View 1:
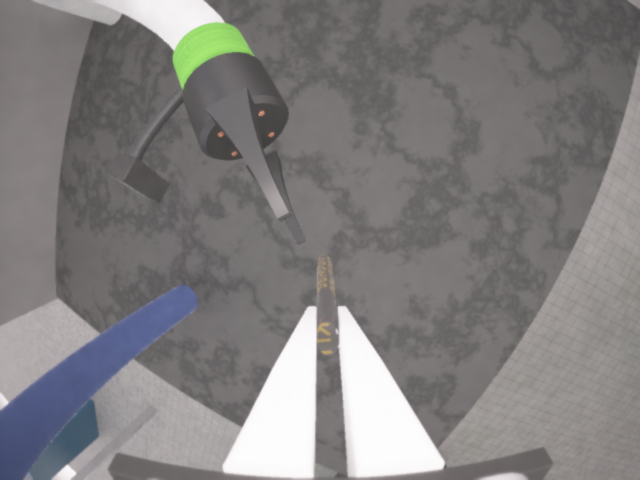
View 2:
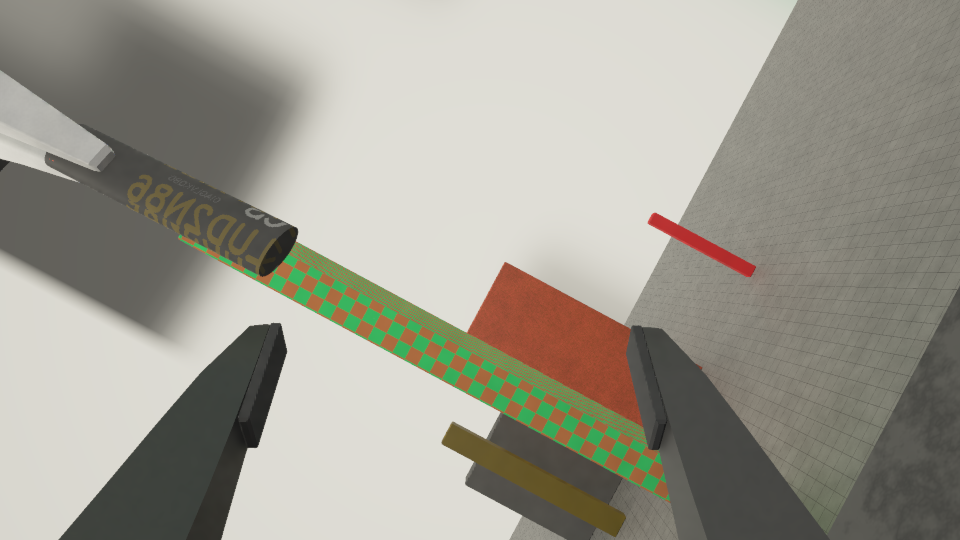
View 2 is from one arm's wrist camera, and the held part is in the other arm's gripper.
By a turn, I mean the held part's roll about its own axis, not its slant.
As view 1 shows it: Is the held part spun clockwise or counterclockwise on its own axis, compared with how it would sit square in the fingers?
Counterclockwise
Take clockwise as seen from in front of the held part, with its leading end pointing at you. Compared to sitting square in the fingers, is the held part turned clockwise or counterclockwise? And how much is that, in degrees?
Clockwise, 6°
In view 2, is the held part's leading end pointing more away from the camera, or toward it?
Toward
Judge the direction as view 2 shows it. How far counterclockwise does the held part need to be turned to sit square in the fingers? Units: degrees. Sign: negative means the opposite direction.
+6
